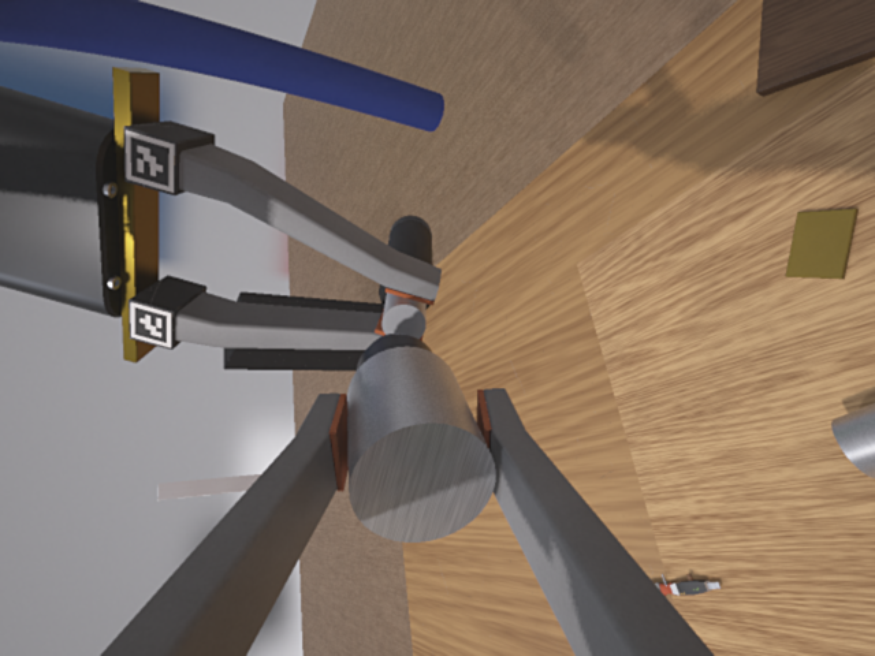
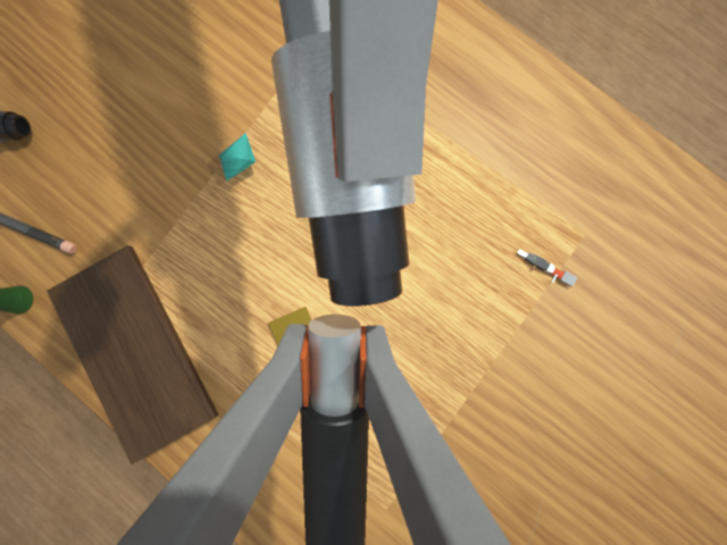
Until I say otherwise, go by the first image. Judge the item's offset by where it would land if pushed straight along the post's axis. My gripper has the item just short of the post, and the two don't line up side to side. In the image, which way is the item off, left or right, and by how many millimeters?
Left, 2.1 mm
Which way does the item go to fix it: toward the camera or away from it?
Toward the camera, 9.0 mm.
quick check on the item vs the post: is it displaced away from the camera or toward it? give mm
away from the camera, 9.0 mm
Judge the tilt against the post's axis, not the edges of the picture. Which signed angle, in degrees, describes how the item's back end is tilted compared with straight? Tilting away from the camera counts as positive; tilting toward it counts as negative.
-7°
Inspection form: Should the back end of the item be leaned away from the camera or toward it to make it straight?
The back end should be leaned 7° away from the camera.
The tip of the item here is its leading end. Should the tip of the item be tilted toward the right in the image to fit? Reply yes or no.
yes
